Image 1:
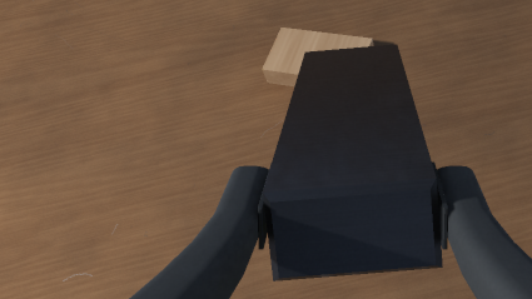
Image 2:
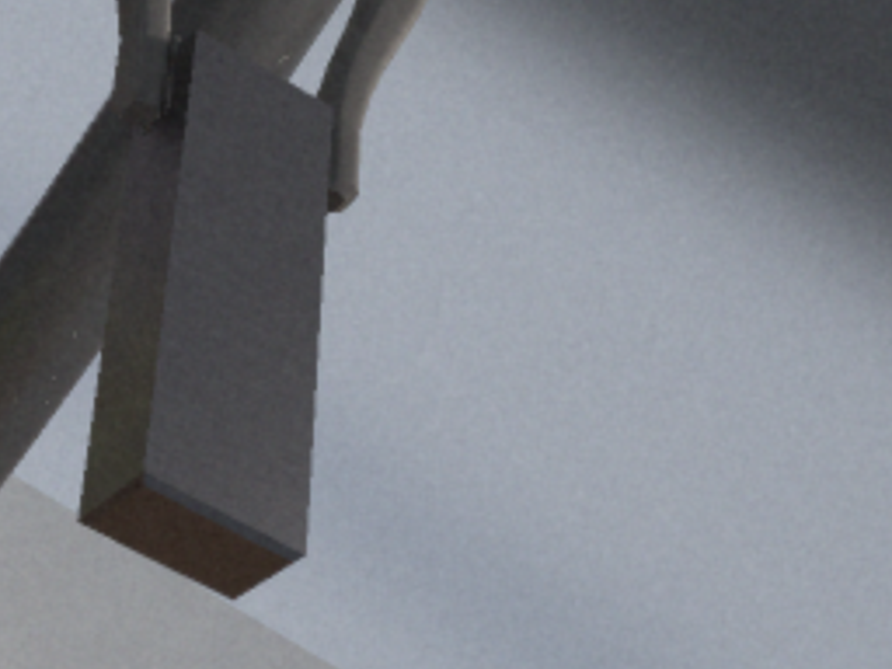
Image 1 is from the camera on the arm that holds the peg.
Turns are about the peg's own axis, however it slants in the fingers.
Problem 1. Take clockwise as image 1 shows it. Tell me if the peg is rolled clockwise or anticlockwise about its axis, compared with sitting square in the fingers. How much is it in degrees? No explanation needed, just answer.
anticlockwise, 5 deg
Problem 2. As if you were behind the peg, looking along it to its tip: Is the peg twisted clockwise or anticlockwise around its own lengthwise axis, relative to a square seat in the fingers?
anticlockwise
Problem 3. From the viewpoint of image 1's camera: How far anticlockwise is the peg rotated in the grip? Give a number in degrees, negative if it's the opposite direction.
+5
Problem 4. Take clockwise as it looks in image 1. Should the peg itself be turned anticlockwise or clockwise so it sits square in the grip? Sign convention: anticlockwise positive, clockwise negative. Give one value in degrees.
-5
